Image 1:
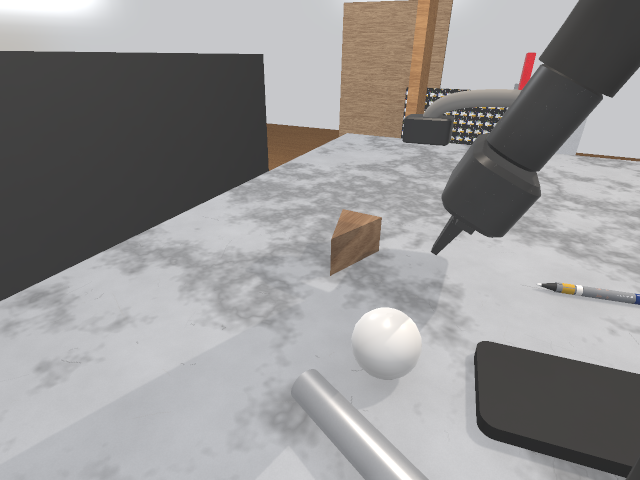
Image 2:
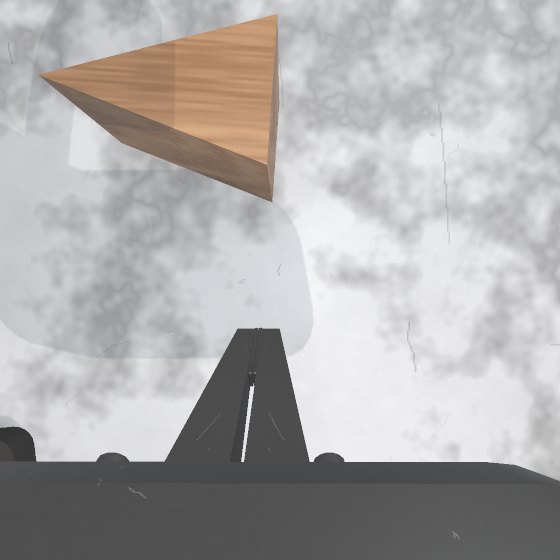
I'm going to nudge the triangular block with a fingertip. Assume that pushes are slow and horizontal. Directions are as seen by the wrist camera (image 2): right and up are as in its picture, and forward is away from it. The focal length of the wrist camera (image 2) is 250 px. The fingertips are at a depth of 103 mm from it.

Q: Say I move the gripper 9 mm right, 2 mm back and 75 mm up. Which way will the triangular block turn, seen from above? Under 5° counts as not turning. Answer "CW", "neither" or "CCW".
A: CCW
